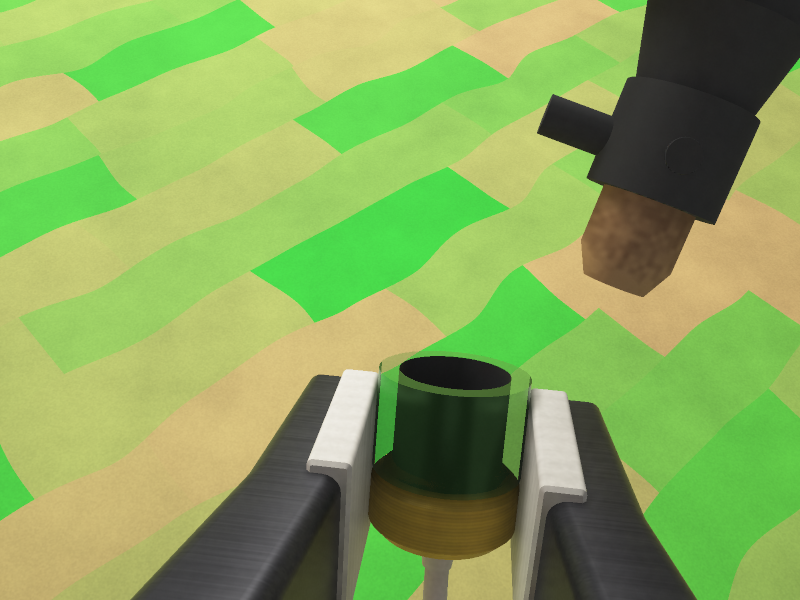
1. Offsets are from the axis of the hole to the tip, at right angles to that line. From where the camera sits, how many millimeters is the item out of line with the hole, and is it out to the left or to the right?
21 mm, to the right
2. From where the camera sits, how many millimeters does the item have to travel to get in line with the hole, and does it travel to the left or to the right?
21 mm, to the left
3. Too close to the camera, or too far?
Too far.
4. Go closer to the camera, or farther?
Closer.
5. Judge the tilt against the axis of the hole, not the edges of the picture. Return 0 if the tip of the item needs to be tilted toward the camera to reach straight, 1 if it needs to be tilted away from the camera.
1
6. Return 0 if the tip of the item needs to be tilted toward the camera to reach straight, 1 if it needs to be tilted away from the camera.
1
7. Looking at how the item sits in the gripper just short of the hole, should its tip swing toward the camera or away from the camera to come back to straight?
Its tip should swing 4° away from the camera.
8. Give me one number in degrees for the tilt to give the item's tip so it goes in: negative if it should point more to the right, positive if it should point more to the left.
-15°
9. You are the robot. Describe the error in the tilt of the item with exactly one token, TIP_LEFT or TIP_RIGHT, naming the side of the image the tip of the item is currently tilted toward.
TIP_LEFT
